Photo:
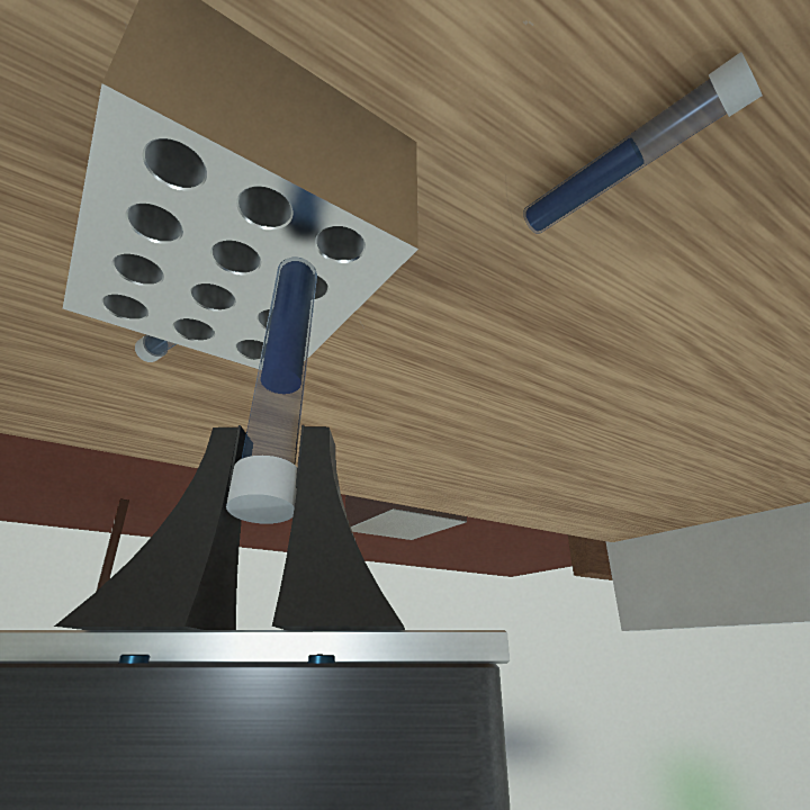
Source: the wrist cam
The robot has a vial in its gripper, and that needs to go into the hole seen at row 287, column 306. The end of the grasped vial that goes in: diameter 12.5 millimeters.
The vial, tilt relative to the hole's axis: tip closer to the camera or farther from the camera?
Farther

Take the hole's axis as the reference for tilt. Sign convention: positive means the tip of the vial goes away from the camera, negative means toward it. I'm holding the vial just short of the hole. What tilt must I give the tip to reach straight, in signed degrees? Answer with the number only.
-10

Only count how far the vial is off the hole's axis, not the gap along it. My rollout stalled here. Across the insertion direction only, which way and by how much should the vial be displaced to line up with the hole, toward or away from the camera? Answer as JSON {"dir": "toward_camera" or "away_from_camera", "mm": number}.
{"dir": "away_from_camera", "mm": 17}

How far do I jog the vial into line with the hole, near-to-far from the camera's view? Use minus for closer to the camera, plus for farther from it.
+17 mm
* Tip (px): [297, 271]
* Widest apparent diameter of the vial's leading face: 36 px
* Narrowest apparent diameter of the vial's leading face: 28 px
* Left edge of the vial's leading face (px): [279, 268]
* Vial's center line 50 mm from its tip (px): [278, 395]
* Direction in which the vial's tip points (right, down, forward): [-0.03, -0.80, 0.60]
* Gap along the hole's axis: 8 mm
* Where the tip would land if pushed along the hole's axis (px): [300, 251]
